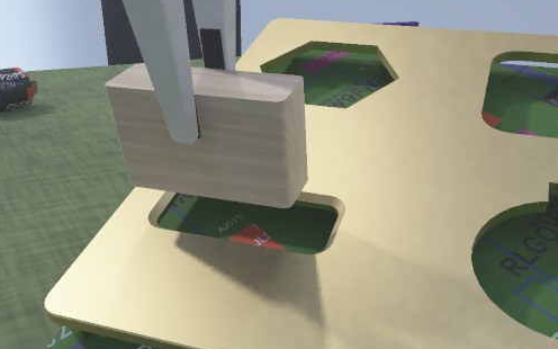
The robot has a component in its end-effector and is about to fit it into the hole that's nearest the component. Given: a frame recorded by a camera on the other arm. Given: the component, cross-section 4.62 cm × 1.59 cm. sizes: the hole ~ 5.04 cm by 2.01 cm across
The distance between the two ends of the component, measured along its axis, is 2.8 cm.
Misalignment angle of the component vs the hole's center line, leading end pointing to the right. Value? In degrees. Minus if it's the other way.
-3

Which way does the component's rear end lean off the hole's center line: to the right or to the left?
Right

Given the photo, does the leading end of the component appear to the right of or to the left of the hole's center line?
Left

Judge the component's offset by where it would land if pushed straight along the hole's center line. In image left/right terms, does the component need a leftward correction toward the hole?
No

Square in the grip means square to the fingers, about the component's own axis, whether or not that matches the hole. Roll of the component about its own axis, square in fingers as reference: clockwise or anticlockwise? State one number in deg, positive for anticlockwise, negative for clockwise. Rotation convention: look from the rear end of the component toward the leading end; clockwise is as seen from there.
0

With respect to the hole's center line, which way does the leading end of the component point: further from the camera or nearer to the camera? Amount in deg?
7° nearer

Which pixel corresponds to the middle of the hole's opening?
(245, 211)

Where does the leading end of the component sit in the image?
(218, 181)

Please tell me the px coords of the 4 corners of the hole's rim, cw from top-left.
(181, 177), (341, 202), (321, 251), (149, 221)

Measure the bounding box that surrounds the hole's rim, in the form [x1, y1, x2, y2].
[149, 177, 341, 251]

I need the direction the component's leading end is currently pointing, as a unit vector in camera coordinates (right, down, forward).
[0.04, 0.81, 0.58]

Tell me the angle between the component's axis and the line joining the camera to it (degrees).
60

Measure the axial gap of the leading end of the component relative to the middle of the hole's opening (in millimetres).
12

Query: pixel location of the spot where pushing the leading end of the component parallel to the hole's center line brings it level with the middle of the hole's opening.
(225, 215)
